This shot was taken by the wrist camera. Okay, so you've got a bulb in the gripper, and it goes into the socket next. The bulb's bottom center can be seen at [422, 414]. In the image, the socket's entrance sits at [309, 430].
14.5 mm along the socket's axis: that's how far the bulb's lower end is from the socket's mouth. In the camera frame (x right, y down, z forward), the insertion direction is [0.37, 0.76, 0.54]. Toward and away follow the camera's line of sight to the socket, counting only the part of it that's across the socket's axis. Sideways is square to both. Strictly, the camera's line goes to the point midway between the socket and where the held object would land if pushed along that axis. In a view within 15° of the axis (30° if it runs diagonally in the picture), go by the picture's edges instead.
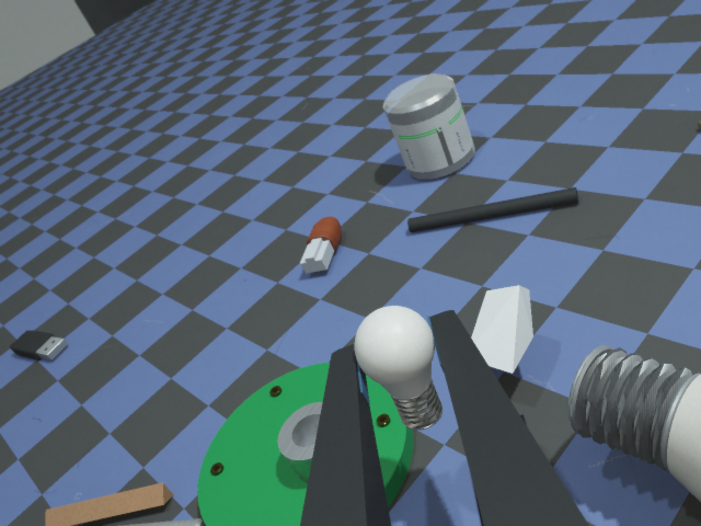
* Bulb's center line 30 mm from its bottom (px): [388, 330]
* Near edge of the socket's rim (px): [316, 443]
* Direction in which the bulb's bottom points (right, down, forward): [0.34, 0.81, 0.48]
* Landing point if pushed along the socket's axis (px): [438, 447]

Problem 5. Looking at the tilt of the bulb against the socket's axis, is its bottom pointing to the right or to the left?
Left

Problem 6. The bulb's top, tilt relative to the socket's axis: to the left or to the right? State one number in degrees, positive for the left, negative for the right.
-3

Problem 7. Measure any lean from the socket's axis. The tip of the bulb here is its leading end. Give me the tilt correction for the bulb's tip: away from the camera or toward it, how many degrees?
Away from the camera, 3°

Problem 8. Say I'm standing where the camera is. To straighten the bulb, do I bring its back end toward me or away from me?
Toward

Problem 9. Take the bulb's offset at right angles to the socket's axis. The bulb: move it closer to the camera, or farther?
Farther
